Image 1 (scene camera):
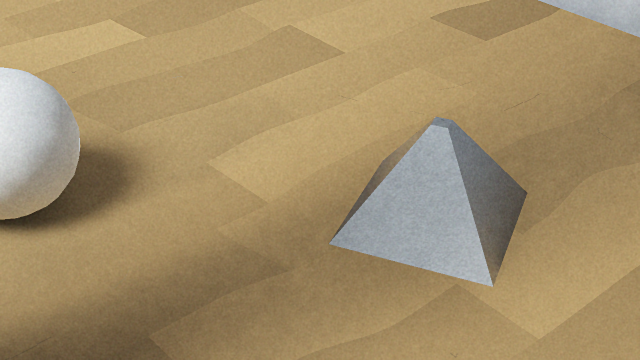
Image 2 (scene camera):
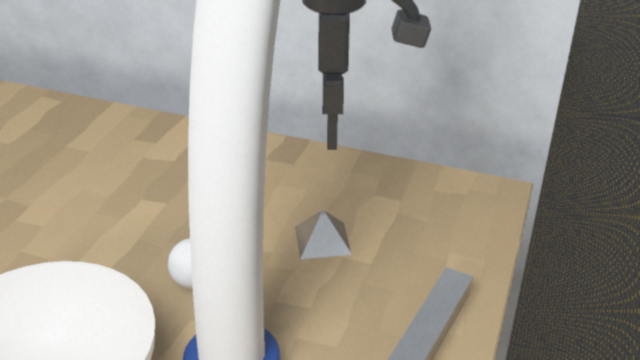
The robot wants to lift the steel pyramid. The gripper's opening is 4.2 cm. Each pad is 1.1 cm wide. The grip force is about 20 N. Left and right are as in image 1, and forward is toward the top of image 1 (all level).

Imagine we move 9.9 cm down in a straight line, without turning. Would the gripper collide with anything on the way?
Yes
